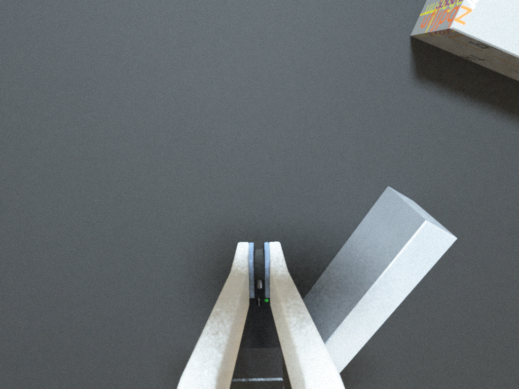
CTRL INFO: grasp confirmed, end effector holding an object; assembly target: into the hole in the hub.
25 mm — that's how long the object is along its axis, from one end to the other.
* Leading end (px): [259, 284]
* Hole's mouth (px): [259, 300]
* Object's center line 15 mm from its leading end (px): [259, 261]
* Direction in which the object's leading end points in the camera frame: [0.01, 0.93, 0.36]
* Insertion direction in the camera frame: [0.01, 0.93, 0.36]
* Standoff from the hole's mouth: 10 mm
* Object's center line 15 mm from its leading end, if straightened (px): [259, 261]
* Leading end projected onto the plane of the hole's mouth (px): [259, 299]
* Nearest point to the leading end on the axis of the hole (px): [258, 285]
